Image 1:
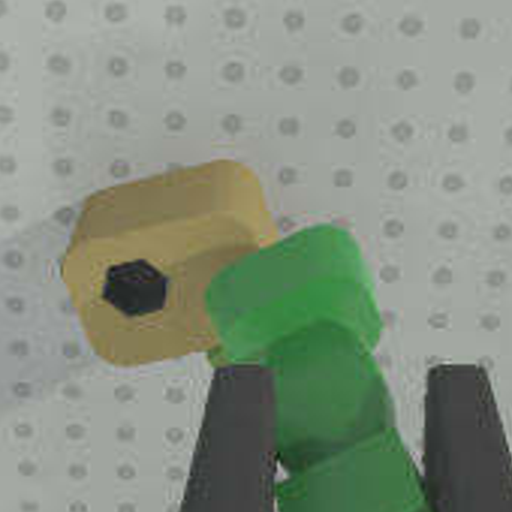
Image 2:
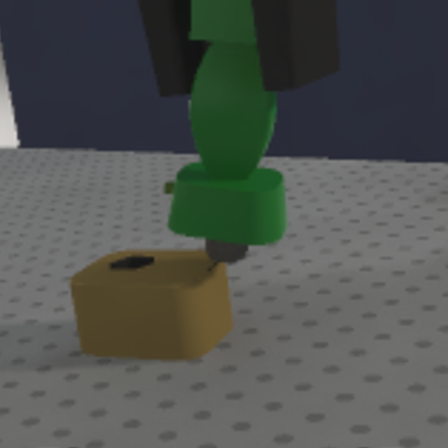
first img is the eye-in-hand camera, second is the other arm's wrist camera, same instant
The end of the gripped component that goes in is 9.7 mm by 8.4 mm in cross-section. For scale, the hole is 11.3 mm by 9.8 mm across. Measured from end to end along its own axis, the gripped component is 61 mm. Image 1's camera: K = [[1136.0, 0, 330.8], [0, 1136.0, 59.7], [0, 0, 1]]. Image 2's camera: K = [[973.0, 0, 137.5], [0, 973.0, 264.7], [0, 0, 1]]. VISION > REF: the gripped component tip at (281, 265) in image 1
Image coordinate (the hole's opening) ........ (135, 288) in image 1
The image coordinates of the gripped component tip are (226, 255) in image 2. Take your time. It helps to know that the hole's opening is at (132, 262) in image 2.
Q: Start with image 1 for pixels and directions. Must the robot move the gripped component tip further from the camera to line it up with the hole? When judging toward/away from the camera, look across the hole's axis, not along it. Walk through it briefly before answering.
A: Image 1: tip at (281, 265), hole at (135, 288)
Image 2: tip at (226, 255), hole at (132, 262)
Let g be the gap along the axis, d the offset away from image 1's camera, and s the offset to the right in image 1
s ≈ 22.8 mm
In image 1 it looks -8.4 mm out along the axis: 0.58 g + 0.81 d - 0.08 s = -8.4
In image 2 it looks -1.5 mm out along the axis: 0.96 g - 0.16 d - 0.23 s = -1.5
Solving: g = 2.3 mm, d = -9.7 mm
Final answer: yes
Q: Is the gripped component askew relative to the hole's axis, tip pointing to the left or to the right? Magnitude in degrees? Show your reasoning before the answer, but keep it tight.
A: Tip at (281, 265)
50 mm back along its center line: (353, 492)
If it were straight, that would be at (270, 499)
The difference has a component of 81.0 px to the right
At about 8.23 px/mm, that's 81.0 / 8.23 = 9.8 mm
Its back end leans asin(9.8 / 50) = 11° that way, so its tip points to the left
Final answer: left, 11°
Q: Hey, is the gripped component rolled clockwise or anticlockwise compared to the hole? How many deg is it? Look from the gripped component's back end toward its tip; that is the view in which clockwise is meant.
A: anticlockwise, 7°
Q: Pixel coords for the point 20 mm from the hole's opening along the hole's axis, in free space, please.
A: (116, 366)
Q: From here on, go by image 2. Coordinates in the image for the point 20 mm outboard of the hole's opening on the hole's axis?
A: (119, 181)
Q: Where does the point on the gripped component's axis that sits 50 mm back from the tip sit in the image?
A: (236, 30)
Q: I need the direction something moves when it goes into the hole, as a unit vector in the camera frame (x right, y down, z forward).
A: [0.14, 0.95, 0.28]
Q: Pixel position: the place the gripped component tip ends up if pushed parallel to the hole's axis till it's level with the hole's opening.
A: (227, 265)
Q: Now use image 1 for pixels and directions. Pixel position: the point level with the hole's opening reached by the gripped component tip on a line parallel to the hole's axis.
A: (282, 258)
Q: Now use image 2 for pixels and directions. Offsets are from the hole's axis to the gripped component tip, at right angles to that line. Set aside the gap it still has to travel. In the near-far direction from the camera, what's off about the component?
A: It's too near the camera.
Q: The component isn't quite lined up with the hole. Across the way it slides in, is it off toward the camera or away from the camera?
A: toward
